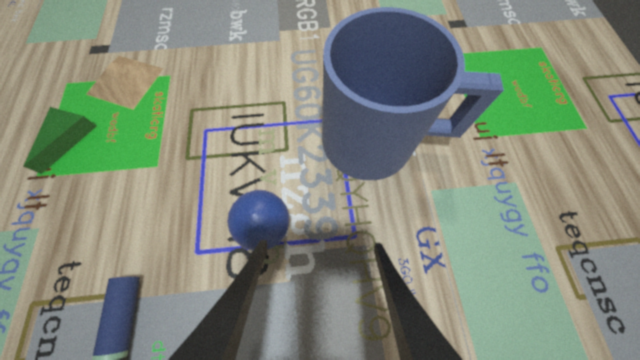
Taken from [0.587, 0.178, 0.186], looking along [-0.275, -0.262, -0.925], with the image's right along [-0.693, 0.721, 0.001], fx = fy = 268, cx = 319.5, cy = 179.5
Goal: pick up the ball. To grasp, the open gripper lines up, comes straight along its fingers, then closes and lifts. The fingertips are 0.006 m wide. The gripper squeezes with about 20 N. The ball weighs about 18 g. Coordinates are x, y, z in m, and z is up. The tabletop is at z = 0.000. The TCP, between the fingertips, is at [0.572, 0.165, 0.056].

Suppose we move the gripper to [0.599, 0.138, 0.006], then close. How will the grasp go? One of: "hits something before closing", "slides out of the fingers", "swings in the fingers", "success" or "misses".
misses

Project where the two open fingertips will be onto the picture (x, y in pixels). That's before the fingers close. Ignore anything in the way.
[223, 257] and [302, 258]

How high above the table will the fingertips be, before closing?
0.006 m

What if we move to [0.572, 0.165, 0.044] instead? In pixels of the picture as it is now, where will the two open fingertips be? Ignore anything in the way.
[271, 247] and [369, 249]

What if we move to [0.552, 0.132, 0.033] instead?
[261, 187] and [345, 189]

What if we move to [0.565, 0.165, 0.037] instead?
[283, 239] and [376, 241]
